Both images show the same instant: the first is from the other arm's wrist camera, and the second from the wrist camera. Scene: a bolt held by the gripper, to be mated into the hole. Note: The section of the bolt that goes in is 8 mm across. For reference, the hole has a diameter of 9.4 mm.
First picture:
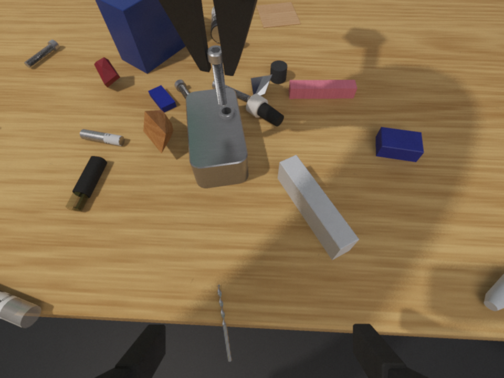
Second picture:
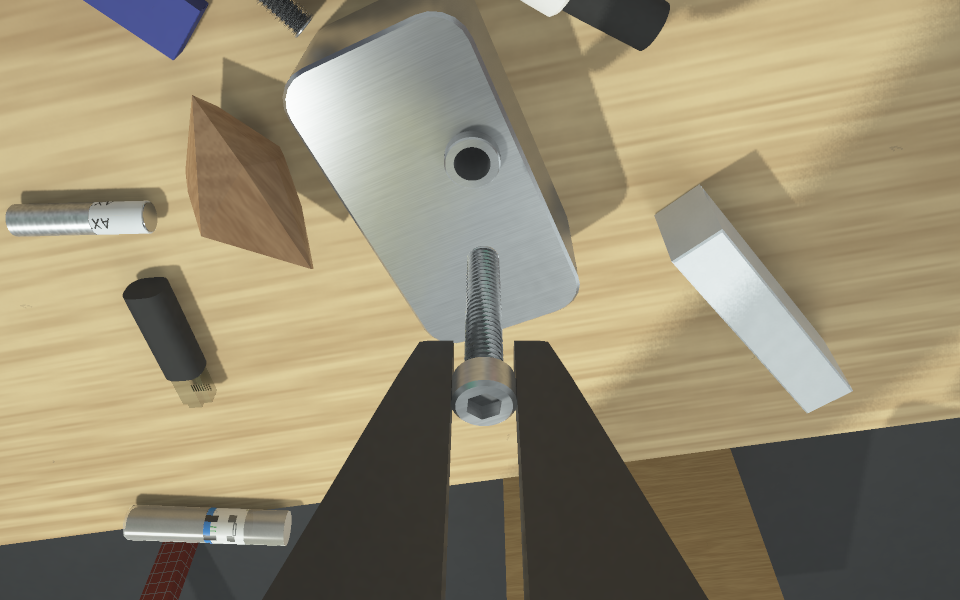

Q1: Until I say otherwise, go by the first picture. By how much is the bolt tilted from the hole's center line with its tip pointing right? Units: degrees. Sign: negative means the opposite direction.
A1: 0
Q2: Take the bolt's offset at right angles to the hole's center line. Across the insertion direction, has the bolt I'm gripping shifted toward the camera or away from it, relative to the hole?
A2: It has shifted toward the camera.
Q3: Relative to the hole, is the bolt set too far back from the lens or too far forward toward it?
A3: Too far forward toward the lens, 14 mm.
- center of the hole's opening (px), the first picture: (226, 110)
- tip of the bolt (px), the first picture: (222, 103)
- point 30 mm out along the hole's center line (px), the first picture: (223, 84)
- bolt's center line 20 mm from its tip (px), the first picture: (219, 83)
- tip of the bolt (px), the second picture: (483, 258)
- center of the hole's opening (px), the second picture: (472, 164)
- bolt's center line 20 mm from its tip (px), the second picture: (483, 310)
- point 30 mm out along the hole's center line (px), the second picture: (470, 227)
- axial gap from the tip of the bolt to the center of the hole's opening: 0.022 m
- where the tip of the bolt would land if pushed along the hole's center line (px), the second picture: (483, 210)
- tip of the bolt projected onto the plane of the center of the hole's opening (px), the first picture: (225, 121)
